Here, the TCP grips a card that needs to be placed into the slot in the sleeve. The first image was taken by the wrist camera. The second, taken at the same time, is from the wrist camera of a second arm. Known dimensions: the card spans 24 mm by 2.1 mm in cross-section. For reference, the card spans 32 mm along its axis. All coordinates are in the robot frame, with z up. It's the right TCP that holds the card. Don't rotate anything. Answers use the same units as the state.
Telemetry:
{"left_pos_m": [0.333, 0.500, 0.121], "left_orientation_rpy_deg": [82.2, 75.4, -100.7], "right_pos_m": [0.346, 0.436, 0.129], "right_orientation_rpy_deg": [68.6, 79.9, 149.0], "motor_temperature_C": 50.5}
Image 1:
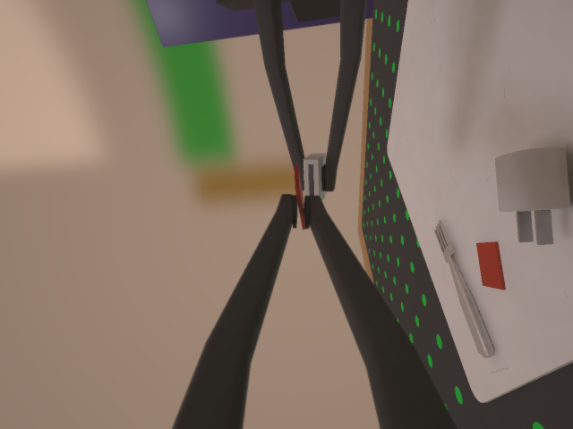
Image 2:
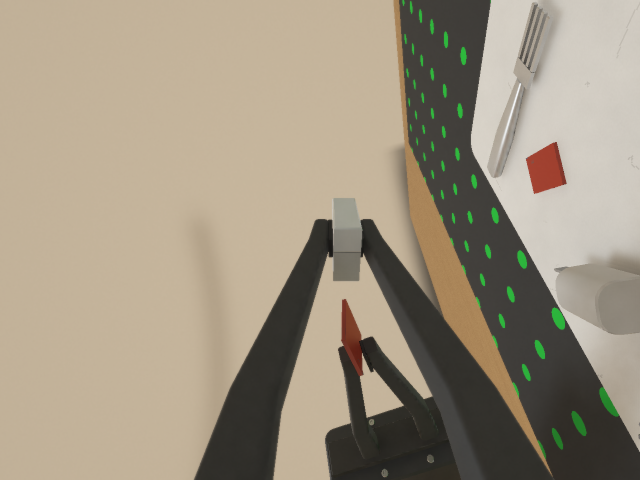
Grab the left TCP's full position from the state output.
[0.333, 0.500, 0.121]

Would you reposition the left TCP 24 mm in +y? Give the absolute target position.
[0.333, 0.524, 0.121]
